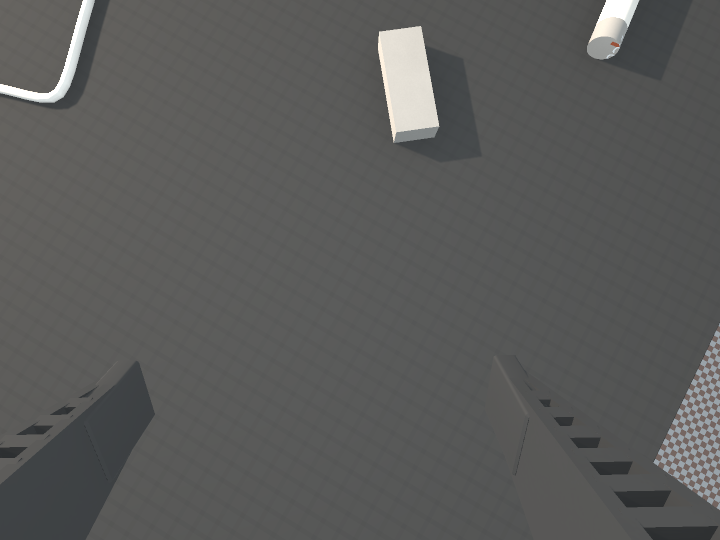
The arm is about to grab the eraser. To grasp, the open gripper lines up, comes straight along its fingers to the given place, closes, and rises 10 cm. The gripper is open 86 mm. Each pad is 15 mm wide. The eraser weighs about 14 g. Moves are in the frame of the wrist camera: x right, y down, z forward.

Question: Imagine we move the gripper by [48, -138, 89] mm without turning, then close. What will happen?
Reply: The fingers miss it, and close on air.

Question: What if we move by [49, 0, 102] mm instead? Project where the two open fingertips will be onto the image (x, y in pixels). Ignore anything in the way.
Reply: [351, 327] and [514, 324]

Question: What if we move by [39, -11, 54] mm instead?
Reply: [323, 316] and [538, 313]

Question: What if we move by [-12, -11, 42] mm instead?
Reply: [180, 320] and [415, 317]
